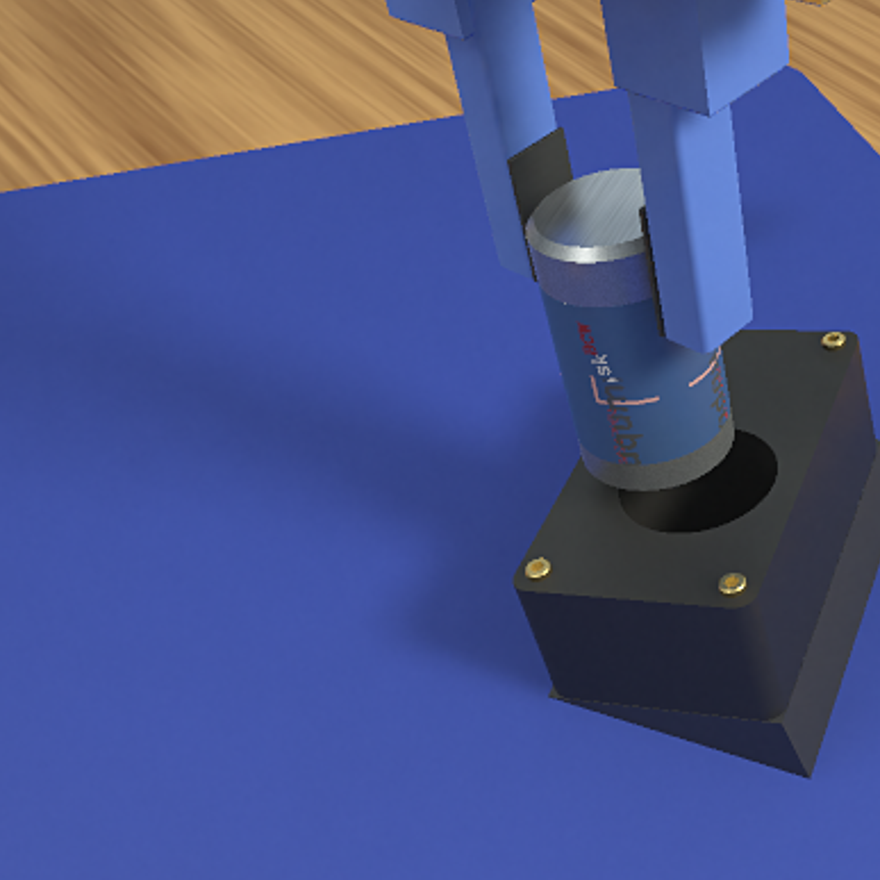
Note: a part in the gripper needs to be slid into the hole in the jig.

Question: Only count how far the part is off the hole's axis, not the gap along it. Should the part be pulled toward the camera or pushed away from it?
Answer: pulled
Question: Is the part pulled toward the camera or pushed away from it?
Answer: pushed
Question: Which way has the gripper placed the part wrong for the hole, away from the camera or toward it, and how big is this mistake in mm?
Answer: Away from the camera, 10.8 mm.
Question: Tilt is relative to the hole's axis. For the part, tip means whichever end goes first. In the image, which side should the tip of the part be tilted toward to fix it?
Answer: Right
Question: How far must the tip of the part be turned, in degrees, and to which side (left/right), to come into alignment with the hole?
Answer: 3 degrees, right
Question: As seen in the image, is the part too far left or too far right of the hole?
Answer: Too far left
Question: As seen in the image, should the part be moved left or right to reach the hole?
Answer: Right
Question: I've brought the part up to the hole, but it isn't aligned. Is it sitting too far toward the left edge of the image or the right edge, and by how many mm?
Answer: The left edge, 6.3 mm
